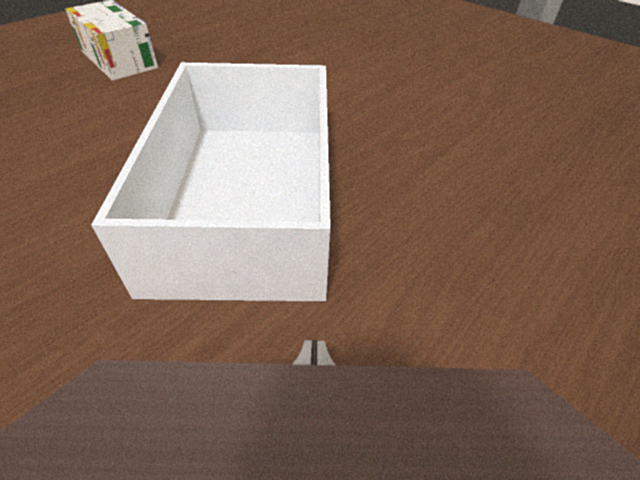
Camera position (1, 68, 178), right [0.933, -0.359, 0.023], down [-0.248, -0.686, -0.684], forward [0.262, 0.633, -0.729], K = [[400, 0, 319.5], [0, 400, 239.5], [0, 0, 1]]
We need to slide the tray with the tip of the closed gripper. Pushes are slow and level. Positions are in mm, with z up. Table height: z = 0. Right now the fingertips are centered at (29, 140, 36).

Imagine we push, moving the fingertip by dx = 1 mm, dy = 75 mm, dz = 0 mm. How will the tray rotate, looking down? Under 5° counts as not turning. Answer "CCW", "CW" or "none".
none

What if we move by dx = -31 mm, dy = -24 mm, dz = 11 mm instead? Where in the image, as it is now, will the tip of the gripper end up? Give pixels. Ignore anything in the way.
(249, 426)

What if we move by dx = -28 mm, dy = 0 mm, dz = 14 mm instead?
(240, 350)
